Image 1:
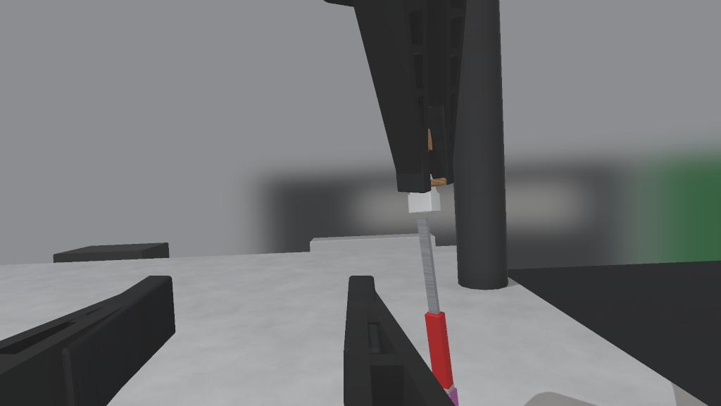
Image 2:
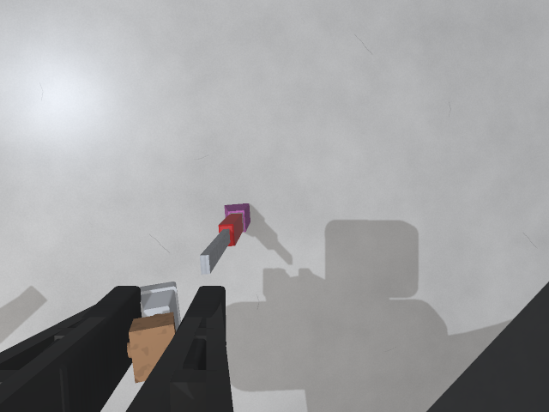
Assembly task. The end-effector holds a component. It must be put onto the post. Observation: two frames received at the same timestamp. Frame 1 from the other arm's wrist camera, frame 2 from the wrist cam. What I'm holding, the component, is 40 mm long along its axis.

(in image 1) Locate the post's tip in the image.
(422, 217)
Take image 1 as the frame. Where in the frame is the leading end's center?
(424, 212)
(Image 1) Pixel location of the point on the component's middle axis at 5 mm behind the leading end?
(424, 201)
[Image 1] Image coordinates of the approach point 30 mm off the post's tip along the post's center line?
(414, 159)
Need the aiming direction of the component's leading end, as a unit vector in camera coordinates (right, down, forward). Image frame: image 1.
[0.06, 1.00, -0.08]
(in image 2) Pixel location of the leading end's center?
(160, 307)
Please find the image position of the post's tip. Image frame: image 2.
(204, 264)
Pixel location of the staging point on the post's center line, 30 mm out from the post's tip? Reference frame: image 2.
(181, 296)
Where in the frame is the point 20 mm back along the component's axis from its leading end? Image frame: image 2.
(158, 325)
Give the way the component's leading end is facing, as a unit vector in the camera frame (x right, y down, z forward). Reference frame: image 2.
[-0.23, 0.02, 0.97]
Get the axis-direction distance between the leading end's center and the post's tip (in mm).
6
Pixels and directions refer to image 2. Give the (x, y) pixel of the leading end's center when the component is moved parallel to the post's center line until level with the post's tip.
(165, 300)
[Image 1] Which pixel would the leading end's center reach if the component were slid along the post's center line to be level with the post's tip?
(426, 223)
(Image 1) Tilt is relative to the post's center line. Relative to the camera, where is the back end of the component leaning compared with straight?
Away from the camera
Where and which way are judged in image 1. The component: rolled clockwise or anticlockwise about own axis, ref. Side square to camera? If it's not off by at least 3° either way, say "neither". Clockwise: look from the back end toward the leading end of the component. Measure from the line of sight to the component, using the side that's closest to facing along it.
clockwise
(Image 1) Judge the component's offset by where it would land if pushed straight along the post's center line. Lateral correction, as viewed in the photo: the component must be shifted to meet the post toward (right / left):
Left
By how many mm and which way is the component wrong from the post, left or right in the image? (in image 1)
2 mm right
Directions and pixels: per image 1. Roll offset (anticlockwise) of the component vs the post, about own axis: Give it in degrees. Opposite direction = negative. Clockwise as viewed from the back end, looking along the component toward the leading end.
3
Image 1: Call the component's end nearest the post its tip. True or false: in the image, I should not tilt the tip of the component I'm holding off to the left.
True
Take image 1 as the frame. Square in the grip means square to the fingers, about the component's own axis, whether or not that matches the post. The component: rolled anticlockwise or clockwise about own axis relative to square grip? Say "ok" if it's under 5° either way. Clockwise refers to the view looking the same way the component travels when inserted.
anticlockwise
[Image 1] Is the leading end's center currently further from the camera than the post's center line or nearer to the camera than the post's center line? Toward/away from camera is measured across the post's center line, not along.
nearer
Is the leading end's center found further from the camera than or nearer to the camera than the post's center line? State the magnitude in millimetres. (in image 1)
15 mm nearer
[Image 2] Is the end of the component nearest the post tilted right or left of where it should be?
left
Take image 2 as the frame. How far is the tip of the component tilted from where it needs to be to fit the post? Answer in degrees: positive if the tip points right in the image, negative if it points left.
-14°
